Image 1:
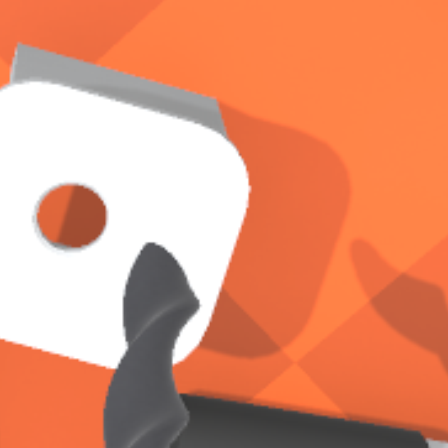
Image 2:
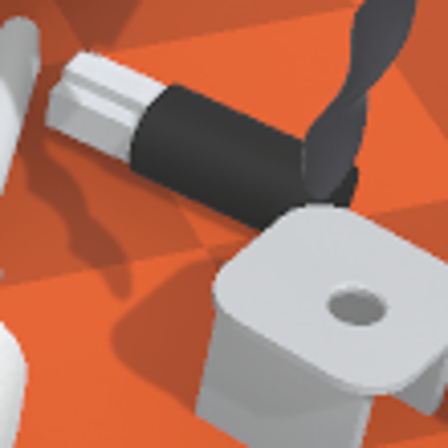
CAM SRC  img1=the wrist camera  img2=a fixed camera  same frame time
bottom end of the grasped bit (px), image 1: (165, 272)

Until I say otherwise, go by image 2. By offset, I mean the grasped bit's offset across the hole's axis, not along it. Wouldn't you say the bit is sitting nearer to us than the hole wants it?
No

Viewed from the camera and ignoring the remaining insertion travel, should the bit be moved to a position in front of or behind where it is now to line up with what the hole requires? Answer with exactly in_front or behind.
in_front

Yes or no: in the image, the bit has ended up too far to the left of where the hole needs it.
Yes

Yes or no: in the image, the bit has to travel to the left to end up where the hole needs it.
No

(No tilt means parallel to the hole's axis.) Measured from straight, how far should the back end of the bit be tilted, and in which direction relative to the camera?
9°, toward the camera
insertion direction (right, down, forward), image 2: [-0.02, 0.63, 0.78]
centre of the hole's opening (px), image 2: (356, 304)
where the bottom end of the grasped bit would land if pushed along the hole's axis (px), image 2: (290, 286)
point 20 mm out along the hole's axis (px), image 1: (72, 284)
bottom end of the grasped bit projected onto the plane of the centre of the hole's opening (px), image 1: (157, 212)

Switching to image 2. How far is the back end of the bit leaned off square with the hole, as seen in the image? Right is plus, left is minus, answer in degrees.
8°
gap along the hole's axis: 18.8 mm
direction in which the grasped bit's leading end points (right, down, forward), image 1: [0.12, -0.45, 0.89]
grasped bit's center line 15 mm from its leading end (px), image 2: (353, 92)
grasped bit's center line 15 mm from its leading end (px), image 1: (154, 353)
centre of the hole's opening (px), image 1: (72, 219)
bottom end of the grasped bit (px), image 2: (314, 183)
